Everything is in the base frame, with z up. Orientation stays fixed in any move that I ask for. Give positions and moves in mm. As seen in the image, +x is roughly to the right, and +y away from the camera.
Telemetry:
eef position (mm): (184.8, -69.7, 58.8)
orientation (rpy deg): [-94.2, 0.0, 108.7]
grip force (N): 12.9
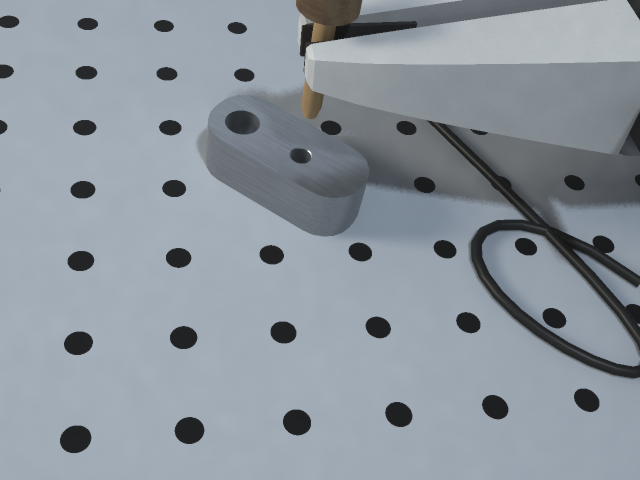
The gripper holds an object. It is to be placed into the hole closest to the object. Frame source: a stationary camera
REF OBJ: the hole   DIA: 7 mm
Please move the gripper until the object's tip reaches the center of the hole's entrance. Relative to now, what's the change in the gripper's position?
(-0.3, -3.6, -15.0)

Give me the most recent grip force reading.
12.9 N

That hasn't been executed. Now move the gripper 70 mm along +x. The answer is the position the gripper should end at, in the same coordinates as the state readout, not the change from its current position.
(254.8, -69.7, 58.8)
